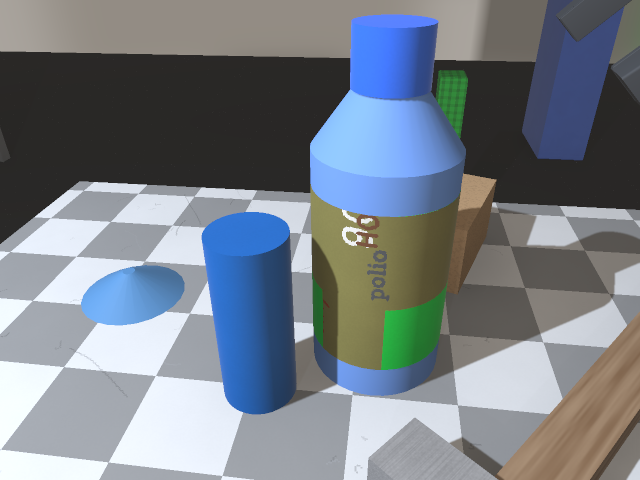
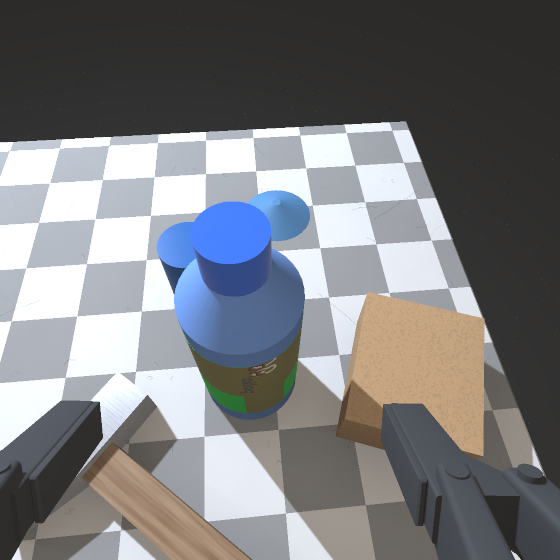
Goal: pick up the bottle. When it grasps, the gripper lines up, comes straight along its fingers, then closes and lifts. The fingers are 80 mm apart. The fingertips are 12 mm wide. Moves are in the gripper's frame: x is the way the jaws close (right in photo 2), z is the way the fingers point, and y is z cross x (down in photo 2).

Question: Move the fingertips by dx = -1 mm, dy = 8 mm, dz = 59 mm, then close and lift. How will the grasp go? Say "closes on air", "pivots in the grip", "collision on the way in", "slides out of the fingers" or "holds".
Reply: slides out of the fingers

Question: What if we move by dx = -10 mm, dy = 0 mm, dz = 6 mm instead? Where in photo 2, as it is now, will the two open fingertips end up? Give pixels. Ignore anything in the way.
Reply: [75, 408] and [342, 410]

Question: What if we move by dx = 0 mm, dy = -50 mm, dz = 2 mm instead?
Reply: [90, 246] and [391, 248]

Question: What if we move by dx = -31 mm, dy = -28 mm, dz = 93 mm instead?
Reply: [112, 264] and [276, 265]
